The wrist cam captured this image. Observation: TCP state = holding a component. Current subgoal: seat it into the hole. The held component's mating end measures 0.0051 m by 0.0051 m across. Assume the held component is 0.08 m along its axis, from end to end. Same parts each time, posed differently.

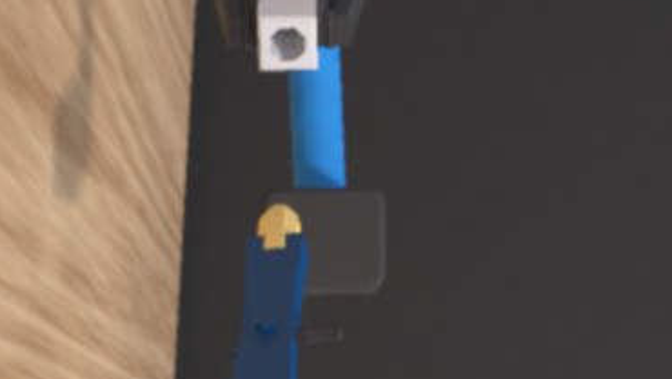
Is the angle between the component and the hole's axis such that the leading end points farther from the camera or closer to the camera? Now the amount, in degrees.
closer, 1.3°
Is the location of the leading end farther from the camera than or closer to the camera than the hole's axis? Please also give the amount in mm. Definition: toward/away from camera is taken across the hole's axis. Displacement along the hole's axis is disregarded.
farther, 9.6 mm
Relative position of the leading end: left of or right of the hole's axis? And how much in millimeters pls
left, 0.4 mm
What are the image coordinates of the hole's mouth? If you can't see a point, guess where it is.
[287, 44]
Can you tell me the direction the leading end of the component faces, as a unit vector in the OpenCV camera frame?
[0.04, -0.70, 0.71]
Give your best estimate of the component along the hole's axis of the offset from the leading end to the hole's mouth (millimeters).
29.2 mm

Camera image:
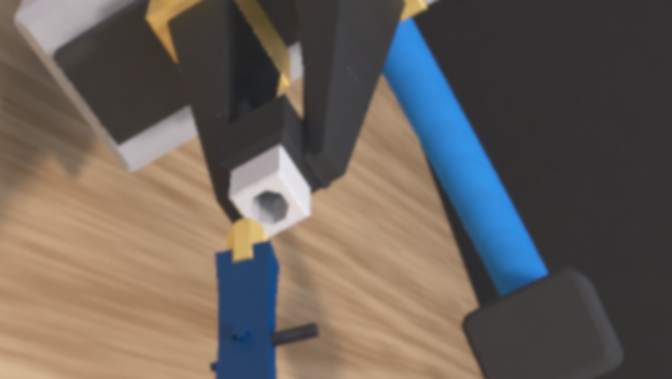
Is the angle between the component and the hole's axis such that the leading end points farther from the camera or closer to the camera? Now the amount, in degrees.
closer, 5.6°
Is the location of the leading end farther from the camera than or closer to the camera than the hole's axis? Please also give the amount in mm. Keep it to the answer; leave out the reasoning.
closer, 2.6 mm
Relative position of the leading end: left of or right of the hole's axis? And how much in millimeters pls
left, 3.0 mm
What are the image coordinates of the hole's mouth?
[269, 207]
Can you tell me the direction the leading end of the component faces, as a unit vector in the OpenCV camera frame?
[-0.03, -0.67, 0.74]
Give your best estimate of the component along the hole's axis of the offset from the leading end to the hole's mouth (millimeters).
10.9 mm

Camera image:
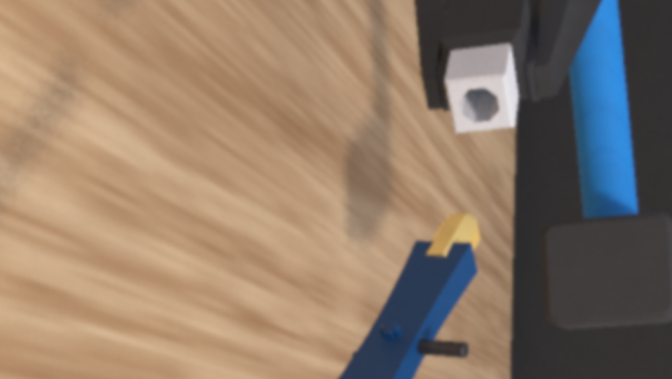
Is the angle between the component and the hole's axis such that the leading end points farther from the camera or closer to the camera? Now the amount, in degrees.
closer, 3.0°
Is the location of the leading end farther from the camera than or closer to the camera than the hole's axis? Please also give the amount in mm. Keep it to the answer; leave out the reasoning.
farther, 5.3 mm
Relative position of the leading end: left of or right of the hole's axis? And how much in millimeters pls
right, 0.9 mm
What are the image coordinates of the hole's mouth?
[479, 105]
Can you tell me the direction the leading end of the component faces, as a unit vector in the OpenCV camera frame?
[0.40, -0.67, 0.63]
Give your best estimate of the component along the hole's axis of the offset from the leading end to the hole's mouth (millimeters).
20.0 mm

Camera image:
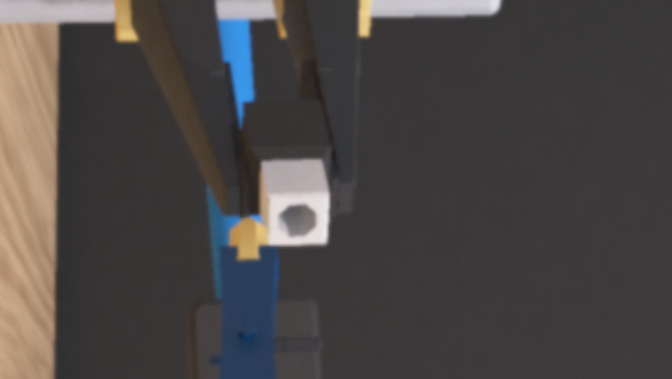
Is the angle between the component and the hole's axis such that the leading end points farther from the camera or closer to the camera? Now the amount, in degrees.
farther, 1.0°
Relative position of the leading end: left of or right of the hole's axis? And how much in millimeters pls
left, 6.7 mm
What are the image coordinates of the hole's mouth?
[297, 220]
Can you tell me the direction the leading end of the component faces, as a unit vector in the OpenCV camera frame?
[-0.03, -0.67, 0.74]
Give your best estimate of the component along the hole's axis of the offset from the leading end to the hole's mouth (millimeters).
0.3 mm

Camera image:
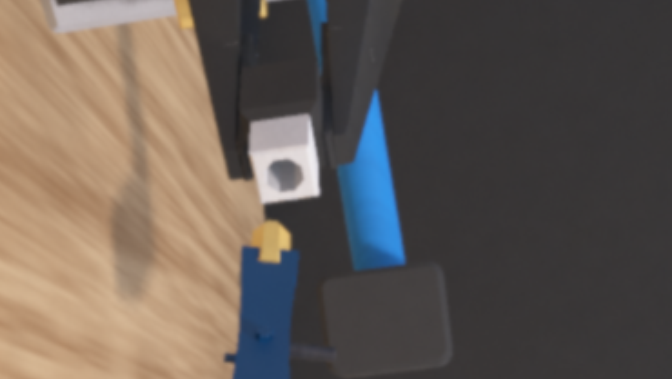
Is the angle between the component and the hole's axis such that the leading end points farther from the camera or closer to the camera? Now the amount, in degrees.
farther, 0.2°
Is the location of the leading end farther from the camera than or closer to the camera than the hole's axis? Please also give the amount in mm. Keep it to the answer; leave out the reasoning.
farther, 2.5 mm
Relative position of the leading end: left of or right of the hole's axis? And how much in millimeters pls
left, 1.6 mm
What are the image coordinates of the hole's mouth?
[284, 175]
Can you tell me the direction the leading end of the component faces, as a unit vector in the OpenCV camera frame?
[0.02, -0.67, 0.74]
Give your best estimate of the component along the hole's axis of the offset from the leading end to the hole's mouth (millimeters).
9.8 mm

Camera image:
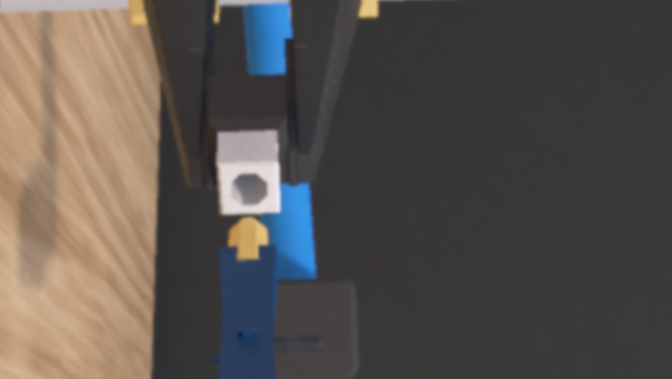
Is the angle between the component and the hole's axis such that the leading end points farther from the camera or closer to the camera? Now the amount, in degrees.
0.0°
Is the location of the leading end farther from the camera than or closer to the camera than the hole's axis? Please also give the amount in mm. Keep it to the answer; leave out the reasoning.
0.0 mm
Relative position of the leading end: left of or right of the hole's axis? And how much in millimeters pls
0.0 mm
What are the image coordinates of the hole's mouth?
[248, 189]
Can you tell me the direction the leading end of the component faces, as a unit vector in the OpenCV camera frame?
[-0.03, -0.67, 0.74]
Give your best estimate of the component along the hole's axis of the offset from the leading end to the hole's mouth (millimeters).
9.3 mm

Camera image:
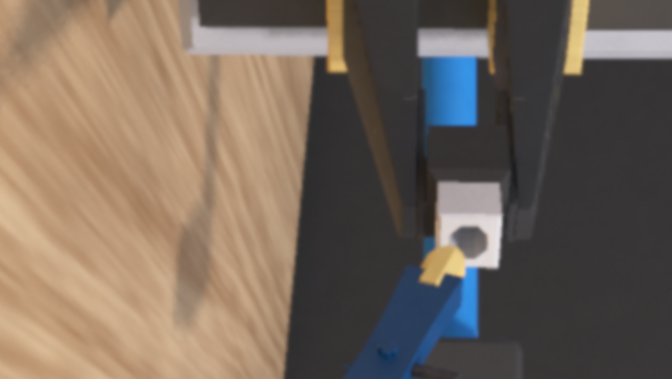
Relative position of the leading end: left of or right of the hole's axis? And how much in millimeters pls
left, 2.3 mm
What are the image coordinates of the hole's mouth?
[468, 242]
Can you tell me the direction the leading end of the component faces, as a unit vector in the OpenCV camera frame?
[0.38, -0.60, 0.70]
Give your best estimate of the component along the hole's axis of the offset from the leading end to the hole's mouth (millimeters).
3.2 mm

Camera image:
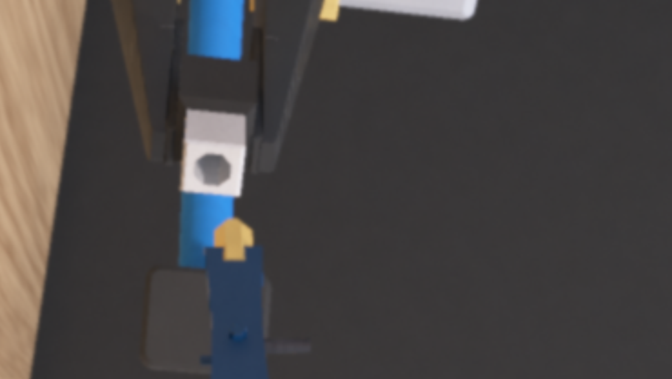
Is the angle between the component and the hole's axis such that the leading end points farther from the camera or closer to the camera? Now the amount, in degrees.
farther, 0.2°
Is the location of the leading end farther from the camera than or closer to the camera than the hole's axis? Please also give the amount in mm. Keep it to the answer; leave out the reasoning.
farther, 1.2 mm
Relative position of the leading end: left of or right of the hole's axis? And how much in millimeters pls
right, 3.0 mm
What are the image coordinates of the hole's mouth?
[212, 169]
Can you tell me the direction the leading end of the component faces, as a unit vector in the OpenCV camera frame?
[-0.06, -0.67, 0.74]
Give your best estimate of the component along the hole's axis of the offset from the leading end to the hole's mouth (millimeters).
12.5 mm
